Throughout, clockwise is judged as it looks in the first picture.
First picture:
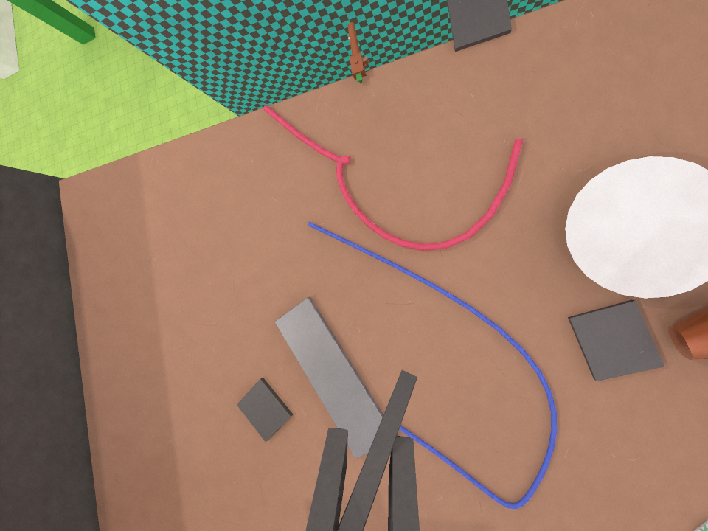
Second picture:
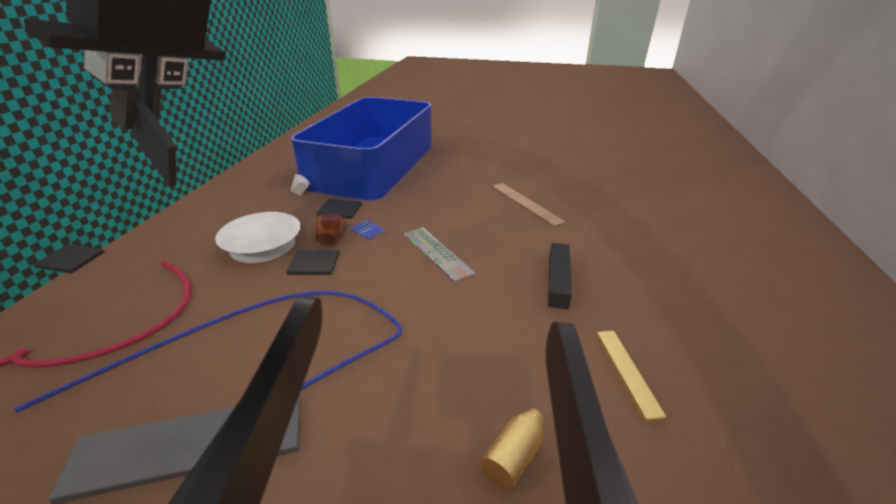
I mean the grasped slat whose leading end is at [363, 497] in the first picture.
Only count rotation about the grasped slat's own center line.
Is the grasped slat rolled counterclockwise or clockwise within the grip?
clockwise
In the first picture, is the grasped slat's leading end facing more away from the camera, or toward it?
away
